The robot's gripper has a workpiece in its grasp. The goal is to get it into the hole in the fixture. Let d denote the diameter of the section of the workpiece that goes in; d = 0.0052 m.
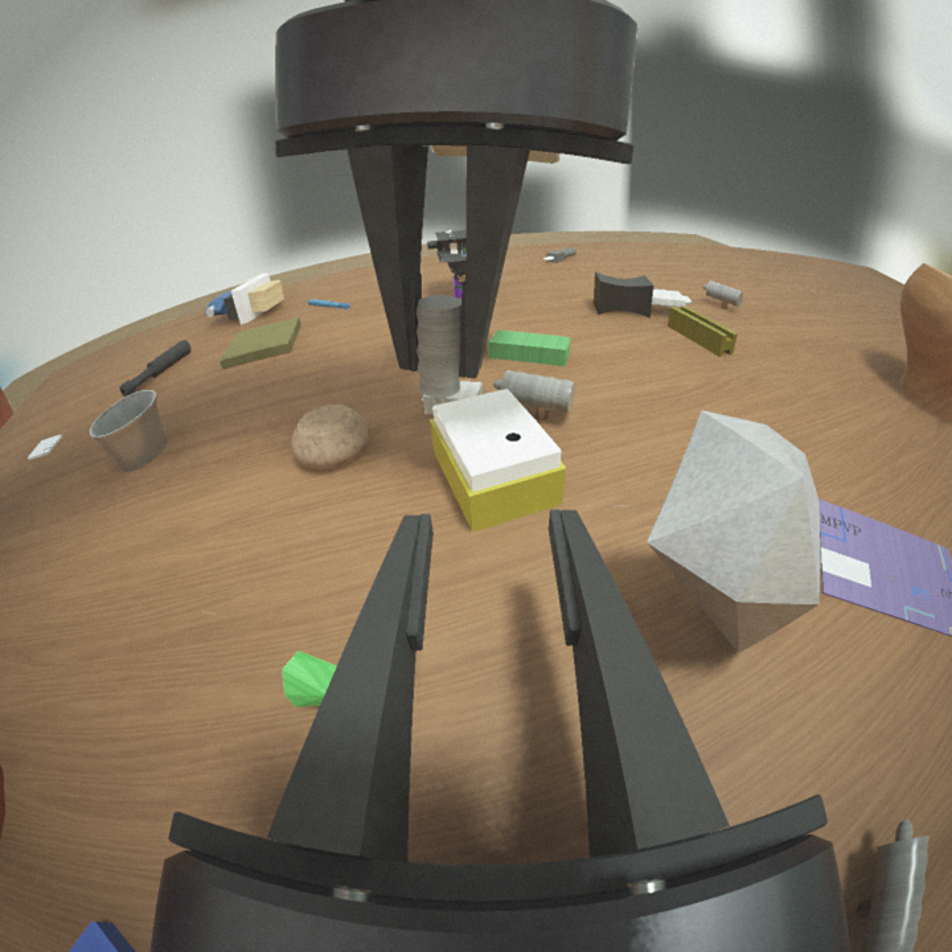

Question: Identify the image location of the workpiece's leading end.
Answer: (439, 400)

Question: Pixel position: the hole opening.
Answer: (513, 437)

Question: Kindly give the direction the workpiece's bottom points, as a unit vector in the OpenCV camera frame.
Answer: [-0.05, 0.74, 0.67]

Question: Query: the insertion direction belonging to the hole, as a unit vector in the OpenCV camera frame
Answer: [0.05, 0.75, 0.66]

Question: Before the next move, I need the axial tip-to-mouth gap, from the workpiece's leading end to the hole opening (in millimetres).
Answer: 9.8

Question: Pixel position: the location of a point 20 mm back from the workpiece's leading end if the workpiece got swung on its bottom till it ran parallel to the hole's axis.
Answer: (433, 351)

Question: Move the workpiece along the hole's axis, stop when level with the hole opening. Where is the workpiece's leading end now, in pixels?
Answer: (442, 422)

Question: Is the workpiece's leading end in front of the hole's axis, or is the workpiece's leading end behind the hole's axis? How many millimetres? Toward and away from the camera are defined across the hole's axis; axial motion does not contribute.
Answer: 12.4 mm behind

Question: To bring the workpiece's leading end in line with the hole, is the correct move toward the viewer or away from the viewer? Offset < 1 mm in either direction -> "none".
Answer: toward

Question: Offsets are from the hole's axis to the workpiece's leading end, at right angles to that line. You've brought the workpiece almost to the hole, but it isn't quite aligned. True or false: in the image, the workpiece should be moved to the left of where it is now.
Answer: False

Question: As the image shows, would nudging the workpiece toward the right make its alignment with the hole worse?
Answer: No

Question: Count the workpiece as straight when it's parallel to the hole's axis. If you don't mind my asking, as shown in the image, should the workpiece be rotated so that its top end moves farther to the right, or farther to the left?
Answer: Its top end should move 6° farther to the left.
